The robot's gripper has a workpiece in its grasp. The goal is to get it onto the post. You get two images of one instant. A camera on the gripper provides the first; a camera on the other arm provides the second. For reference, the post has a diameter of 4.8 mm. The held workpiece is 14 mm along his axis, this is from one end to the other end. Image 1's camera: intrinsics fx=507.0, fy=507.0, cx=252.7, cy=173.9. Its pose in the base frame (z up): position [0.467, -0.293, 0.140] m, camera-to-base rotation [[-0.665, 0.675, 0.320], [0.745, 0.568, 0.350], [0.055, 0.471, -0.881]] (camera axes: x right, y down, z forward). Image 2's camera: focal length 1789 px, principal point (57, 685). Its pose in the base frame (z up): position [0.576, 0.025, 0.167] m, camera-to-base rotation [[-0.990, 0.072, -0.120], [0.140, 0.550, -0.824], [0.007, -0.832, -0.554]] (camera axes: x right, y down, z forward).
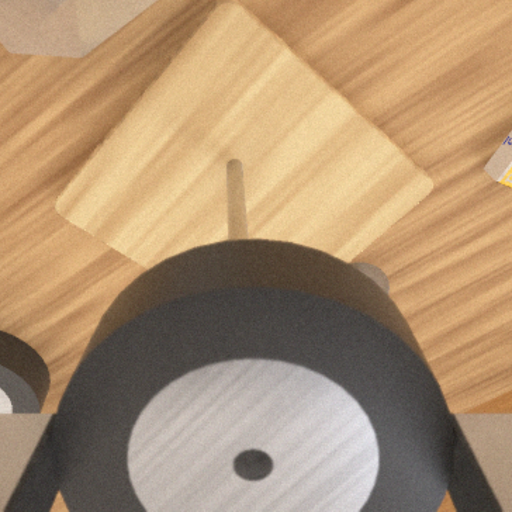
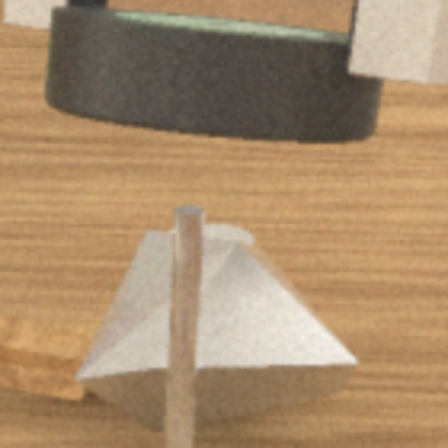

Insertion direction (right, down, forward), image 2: [-0.01, 0.83, 0.55]
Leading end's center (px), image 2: (208, 120)
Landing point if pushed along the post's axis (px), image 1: (248, 323)
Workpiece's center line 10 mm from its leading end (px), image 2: (216, 51)
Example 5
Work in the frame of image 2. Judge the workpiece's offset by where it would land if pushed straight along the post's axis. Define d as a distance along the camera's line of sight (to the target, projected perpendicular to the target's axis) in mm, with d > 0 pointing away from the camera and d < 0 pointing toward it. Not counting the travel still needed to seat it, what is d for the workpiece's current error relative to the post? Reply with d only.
1.3
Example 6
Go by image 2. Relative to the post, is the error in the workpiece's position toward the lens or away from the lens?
Away from the lens
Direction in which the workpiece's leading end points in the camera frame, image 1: [0.00, -0.29, 0.96]
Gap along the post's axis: 13.8 mm
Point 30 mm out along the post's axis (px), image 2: (199, 12)
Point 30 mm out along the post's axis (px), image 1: (251, 508)
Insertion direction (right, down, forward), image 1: [-0.05, -0.47, 0.88]
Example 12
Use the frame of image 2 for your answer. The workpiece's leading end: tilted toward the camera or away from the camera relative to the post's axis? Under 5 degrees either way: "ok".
Toward
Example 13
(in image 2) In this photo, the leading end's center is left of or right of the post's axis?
Right
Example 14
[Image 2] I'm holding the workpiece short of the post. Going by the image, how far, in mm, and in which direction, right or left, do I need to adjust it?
2.3 mm, left
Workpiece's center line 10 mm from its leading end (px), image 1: (253, 440)
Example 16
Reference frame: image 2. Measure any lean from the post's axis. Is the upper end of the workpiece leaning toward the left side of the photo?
No
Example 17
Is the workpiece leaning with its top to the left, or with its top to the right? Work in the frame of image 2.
Top to the right
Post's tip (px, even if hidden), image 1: (242, 333)
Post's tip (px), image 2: (189, 210)
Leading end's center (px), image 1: (253, 389)
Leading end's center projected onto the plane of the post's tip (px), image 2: (204, 208)
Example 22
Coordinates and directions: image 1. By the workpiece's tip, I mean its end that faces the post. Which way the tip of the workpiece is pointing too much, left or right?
It points too much to the right.
